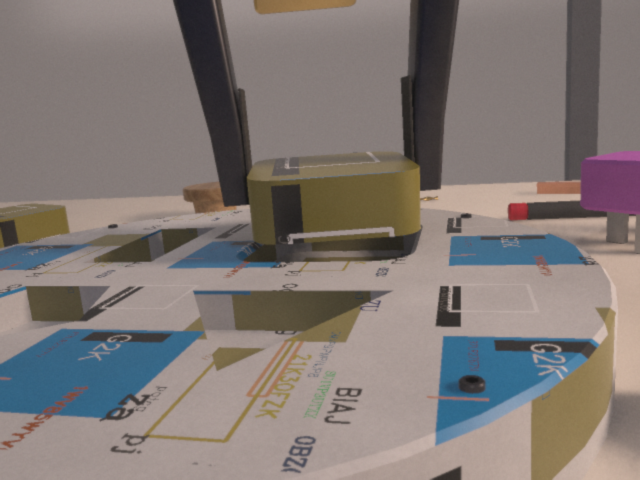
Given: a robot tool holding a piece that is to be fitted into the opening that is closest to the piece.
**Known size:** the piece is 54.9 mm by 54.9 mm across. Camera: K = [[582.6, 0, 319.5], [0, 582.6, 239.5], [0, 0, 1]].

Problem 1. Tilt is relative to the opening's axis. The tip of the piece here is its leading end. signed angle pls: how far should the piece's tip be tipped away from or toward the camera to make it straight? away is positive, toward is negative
-2°
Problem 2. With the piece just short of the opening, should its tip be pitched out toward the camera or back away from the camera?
Out toward the camera
